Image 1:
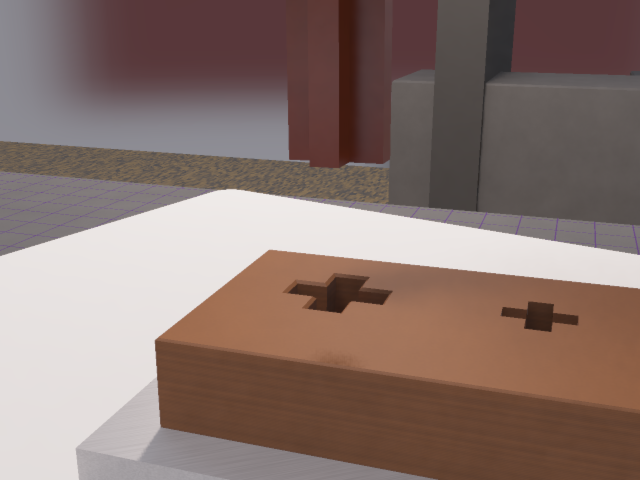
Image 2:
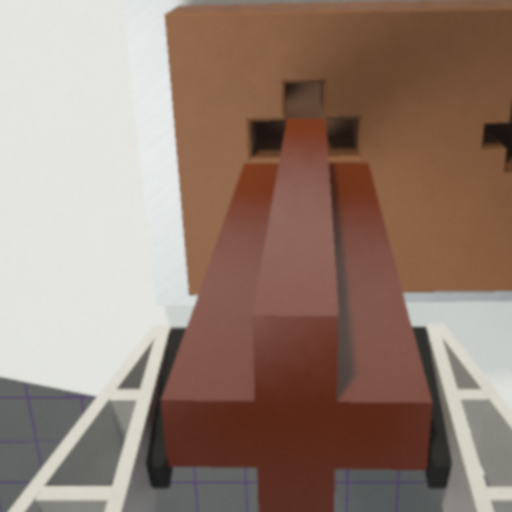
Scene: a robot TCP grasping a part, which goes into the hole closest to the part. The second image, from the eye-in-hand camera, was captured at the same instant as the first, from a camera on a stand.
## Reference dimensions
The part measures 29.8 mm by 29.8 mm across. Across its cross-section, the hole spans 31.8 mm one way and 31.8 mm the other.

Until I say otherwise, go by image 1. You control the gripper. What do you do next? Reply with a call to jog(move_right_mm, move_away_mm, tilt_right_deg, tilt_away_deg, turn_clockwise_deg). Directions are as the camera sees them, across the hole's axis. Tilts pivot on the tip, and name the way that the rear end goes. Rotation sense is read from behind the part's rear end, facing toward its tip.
jog(-0.1, -0.4, 1, -2, -1)
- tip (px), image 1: (339, 159)
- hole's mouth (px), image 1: (337, 291)
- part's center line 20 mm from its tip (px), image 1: (339, 93)
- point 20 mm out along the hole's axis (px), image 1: (338, 232)
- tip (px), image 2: (306, 181)
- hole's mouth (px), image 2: (304, 139)
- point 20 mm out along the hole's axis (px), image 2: (305, 157)
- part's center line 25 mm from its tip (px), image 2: (304, 212)
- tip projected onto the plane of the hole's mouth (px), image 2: (304, 138)
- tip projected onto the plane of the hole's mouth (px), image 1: (338, 291)

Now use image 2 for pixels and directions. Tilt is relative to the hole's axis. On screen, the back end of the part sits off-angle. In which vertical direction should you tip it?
Down

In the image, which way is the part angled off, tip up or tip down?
Tip down
